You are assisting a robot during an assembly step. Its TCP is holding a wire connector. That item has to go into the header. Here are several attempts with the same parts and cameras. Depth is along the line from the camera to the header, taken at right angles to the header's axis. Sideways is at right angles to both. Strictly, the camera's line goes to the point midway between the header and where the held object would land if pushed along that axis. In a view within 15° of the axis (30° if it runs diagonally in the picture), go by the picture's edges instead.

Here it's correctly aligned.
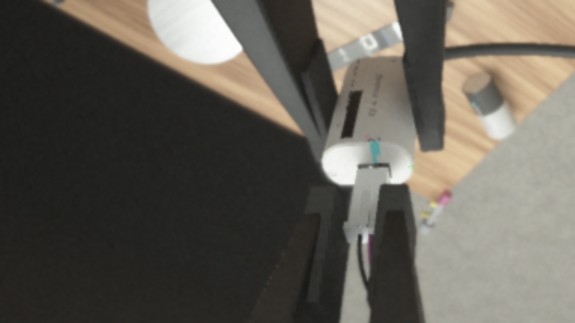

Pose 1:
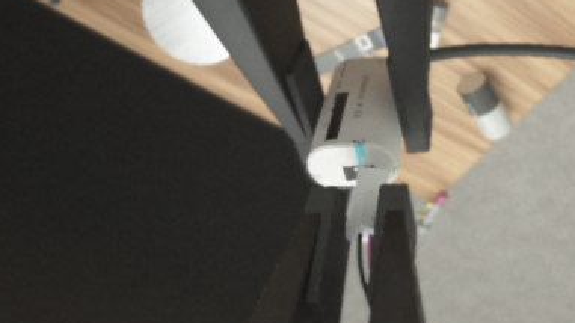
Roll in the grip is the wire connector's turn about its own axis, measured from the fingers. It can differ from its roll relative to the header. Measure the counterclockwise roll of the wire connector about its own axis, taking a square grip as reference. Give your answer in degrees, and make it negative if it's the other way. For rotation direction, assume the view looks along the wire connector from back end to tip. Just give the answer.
-14
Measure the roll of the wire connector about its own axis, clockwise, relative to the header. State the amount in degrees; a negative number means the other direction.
+14
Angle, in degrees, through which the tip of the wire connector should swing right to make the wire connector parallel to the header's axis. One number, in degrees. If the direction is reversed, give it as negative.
0
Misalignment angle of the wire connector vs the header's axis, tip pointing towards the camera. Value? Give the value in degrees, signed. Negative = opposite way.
+1
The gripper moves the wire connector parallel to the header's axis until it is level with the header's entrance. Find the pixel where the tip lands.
(373, 173)

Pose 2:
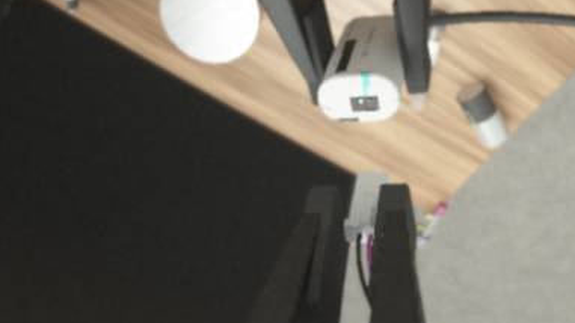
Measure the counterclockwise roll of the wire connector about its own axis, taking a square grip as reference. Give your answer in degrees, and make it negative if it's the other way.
-8
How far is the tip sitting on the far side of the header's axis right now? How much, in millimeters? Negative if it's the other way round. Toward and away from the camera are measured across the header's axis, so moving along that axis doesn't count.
+3.8
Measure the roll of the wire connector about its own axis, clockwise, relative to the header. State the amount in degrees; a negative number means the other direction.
+8
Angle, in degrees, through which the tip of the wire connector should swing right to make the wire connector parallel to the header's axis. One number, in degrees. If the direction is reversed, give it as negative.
0
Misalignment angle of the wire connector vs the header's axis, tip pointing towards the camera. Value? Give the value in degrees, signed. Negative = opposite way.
0
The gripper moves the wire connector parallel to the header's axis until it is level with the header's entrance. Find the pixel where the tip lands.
(385, 119)

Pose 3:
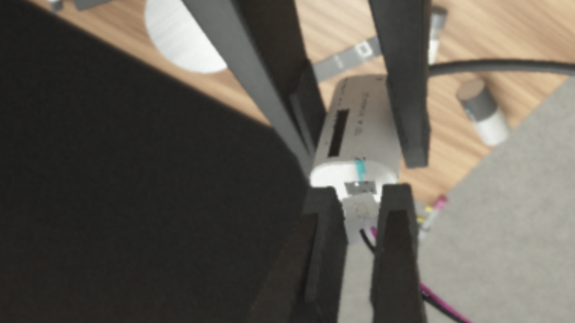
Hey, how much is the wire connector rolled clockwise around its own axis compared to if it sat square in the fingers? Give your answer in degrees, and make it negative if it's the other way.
-5
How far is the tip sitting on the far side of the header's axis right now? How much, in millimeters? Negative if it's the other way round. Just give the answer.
0.0
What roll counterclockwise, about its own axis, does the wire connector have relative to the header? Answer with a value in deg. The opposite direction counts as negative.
0
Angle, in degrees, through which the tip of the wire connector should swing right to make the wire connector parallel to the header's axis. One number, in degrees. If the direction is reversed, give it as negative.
+9
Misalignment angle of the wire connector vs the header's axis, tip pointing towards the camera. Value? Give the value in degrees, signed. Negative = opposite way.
-33
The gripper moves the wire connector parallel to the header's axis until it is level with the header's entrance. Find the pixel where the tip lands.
(360, 188)
